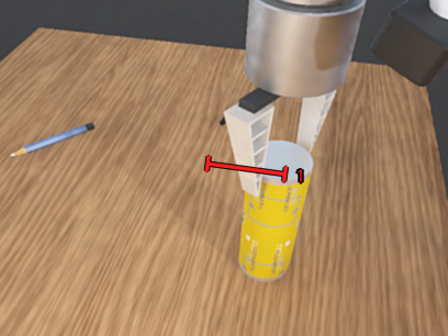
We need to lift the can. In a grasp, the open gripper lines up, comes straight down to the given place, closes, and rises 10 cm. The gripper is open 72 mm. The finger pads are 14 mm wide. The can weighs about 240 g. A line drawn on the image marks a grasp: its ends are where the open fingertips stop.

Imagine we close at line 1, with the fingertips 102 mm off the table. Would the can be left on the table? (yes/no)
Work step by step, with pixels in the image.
Open fingertips: (207, 163) and (284, 174)
Way in: a finger hits the can at (291, 150).
Answer: yes
